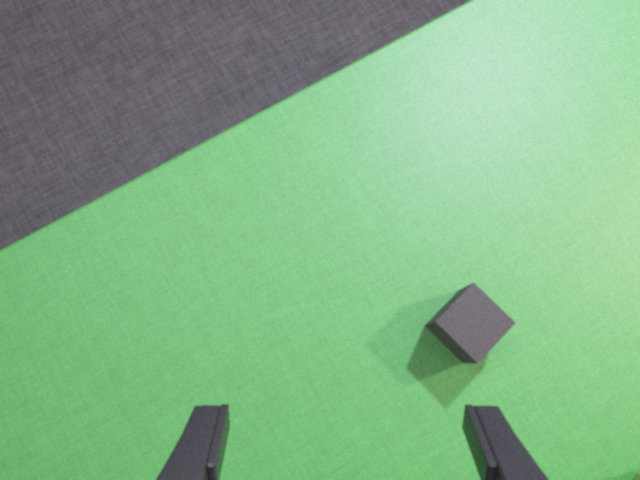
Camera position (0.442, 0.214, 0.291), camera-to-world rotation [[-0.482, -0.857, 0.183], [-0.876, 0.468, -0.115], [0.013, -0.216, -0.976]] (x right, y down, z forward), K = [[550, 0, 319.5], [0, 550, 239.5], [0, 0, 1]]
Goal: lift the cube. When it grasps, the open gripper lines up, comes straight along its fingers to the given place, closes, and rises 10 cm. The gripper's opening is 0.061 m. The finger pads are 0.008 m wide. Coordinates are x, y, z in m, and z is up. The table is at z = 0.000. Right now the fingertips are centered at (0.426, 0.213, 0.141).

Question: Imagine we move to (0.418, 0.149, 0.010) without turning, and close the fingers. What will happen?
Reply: It slips out as the fingers close.
